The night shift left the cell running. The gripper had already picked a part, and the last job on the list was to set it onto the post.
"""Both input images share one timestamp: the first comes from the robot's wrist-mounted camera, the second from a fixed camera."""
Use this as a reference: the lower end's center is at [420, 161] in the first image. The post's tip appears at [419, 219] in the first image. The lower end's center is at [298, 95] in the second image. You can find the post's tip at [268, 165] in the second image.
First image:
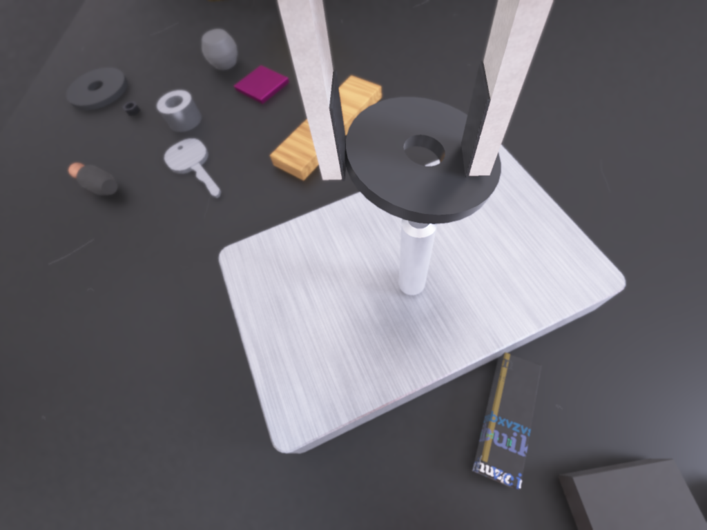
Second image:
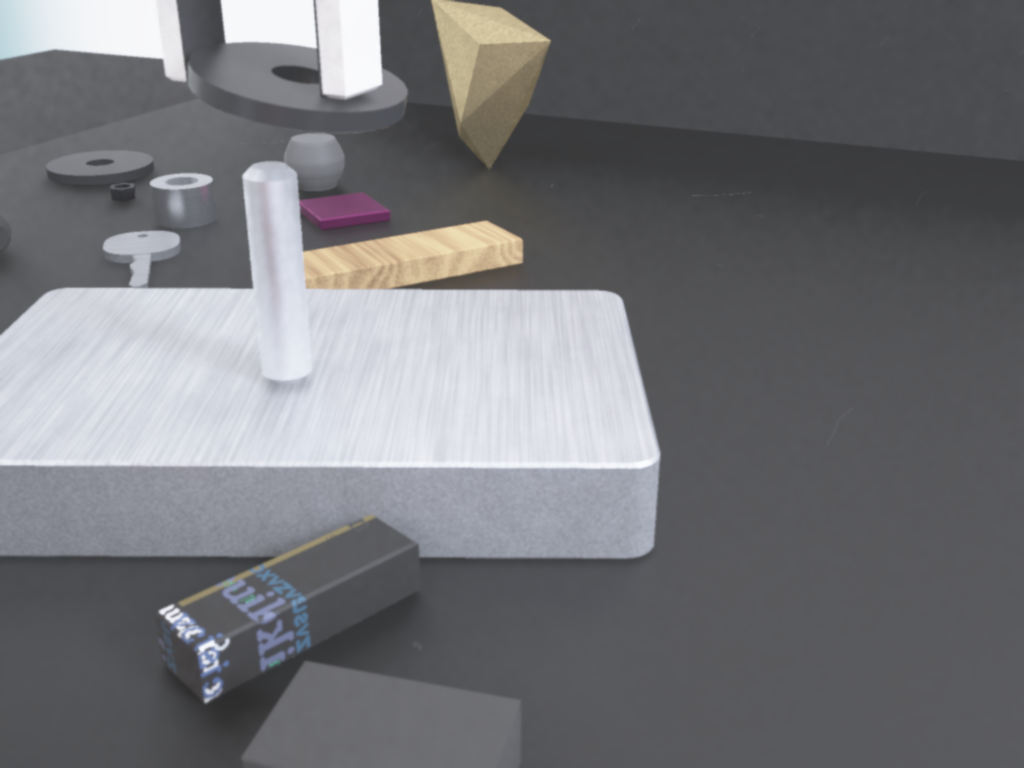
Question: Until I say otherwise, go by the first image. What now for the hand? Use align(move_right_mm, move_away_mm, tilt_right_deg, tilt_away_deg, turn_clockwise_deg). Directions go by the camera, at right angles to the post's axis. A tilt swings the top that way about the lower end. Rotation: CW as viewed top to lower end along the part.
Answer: align(1.8, -12.4, -11, -2, 0)
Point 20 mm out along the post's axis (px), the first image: [424, 176]
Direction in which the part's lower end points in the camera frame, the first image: [-0.11, 0.46, 0.88]
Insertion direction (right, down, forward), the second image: [-0.01, 0.91, 0.43]
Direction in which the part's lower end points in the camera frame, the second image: [-0.19, 0.85, 0.49]
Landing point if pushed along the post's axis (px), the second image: [302, 153]
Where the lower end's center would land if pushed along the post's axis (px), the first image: [417, 188]

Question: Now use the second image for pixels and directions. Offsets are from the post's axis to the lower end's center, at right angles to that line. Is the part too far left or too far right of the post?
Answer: right

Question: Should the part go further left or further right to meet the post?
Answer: left

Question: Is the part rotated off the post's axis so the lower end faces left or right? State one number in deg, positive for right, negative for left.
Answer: -9

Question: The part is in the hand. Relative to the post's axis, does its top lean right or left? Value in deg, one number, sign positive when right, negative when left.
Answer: +9
